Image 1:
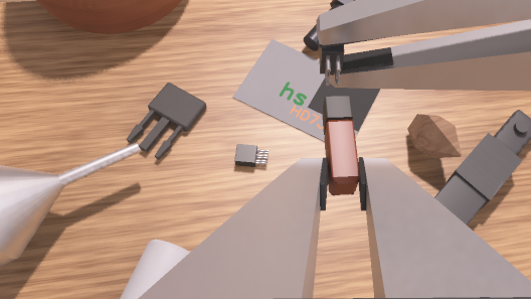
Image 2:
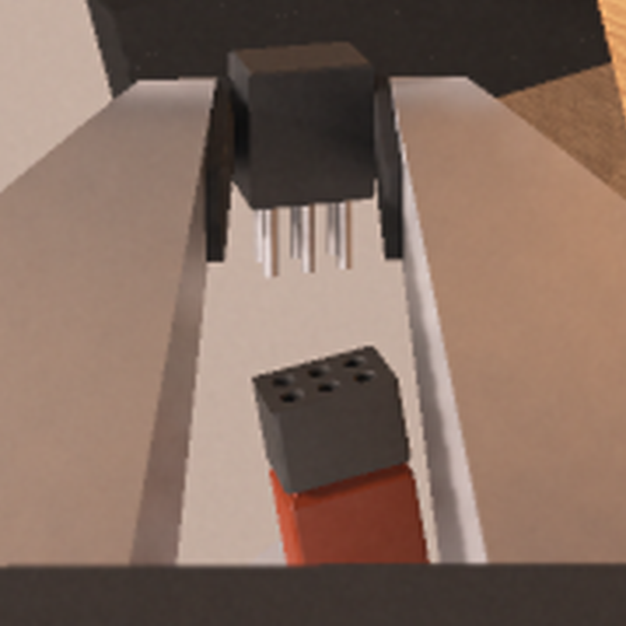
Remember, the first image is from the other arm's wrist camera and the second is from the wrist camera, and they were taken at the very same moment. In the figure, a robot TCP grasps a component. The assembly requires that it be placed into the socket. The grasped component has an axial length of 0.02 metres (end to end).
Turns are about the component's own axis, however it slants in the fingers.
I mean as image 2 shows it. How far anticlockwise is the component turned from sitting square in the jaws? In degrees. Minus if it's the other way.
14

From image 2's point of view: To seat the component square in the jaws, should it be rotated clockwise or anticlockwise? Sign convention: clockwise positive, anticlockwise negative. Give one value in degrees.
14

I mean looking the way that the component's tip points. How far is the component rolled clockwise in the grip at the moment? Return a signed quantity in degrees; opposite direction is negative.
-14

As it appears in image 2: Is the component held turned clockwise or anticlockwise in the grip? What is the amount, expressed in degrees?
14° anticlockwise
